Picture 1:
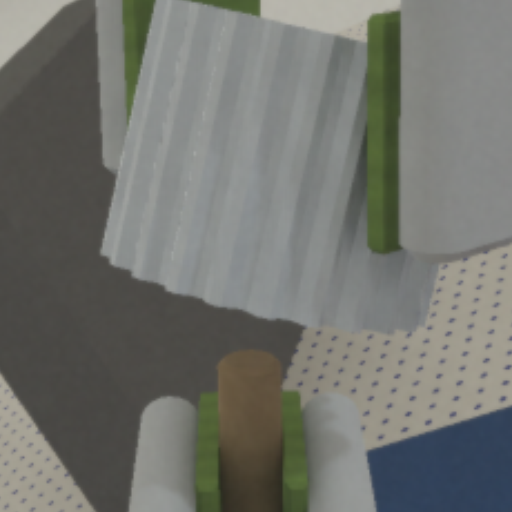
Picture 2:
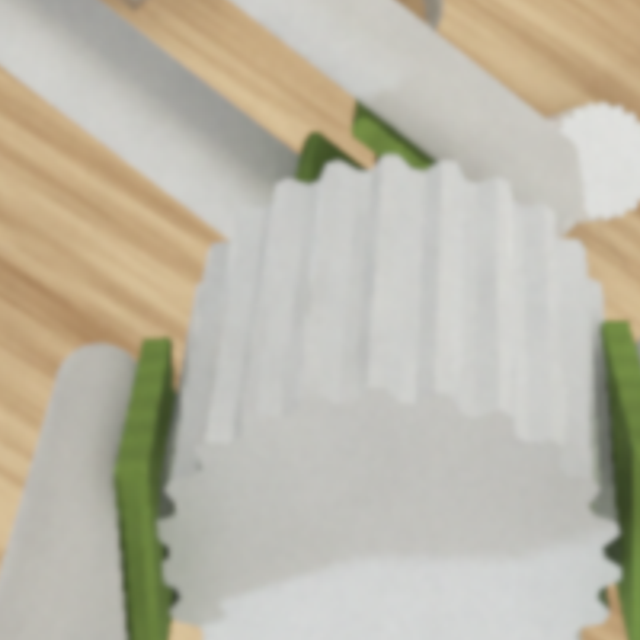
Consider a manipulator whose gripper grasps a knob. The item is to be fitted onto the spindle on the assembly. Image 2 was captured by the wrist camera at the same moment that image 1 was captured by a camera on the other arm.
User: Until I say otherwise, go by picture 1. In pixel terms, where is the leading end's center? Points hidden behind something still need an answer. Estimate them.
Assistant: (263, 283)
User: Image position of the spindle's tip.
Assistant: (249, 359)
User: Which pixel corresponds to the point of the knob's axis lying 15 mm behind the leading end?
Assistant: (305, 103)
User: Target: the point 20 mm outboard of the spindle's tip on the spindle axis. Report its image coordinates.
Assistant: (244, 121)
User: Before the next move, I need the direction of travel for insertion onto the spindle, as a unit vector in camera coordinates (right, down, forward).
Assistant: [0.01, 0.97, 0.24]
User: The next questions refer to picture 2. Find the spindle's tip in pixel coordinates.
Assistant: (415, 269)
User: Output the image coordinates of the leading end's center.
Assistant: (399, 320)
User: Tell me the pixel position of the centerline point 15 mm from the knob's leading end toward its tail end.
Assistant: (389, 488)
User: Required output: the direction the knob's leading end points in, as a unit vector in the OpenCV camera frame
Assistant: [0.03, -0.53, 0.85]
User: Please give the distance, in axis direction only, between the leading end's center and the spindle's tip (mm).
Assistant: 6.7
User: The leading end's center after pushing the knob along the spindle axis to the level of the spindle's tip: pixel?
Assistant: (397, 278)
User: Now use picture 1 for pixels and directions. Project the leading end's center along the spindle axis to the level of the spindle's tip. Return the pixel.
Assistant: (265, 361)
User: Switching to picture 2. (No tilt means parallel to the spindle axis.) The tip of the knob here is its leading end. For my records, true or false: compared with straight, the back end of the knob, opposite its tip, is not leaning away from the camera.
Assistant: False
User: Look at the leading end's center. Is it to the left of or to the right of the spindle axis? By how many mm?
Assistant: 1.3 mm left
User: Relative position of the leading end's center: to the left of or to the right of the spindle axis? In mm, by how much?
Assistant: 1.3 mm left
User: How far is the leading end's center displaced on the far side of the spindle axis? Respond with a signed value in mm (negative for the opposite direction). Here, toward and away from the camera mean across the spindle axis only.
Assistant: +0.6
